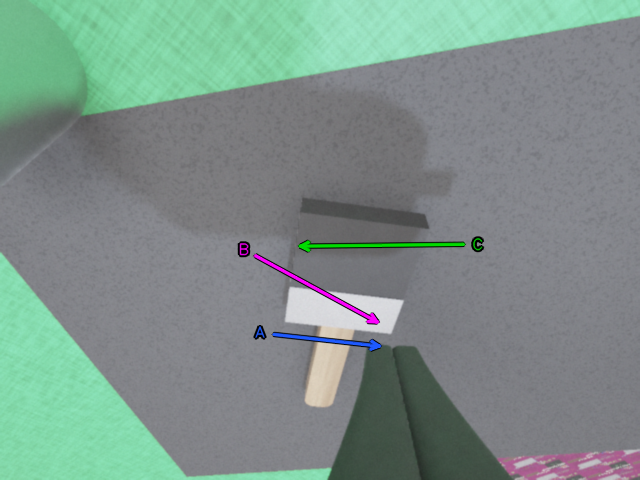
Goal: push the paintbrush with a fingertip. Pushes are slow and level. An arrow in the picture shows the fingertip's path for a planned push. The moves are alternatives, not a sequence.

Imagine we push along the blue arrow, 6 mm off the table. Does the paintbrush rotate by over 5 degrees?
Yes.

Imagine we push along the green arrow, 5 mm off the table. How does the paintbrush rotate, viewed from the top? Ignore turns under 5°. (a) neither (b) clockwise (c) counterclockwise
c

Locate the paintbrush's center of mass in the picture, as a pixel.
[341, 304]
